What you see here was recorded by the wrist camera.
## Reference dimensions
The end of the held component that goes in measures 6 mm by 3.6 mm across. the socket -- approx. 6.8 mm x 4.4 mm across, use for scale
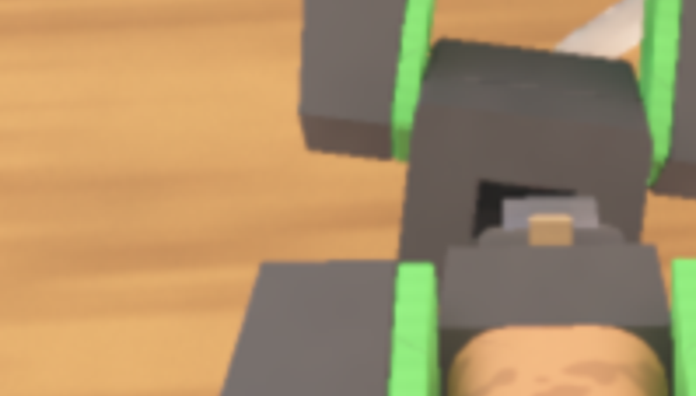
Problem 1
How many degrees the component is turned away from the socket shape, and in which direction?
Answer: 9° counterclockwise
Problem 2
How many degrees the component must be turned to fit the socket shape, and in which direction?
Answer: 9° clockwise
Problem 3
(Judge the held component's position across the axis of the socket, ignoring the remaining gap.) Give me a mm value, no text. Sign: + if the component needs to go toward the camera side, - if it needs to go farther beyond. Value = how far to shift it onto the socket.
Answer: -2.5
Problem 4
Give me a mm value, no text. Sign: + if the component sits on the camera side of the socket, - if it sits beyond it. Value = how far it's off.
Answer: 2.5
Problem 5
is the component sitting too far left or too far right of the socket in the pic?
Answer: too far right
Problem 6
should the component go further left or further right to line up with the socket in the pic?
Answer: further left
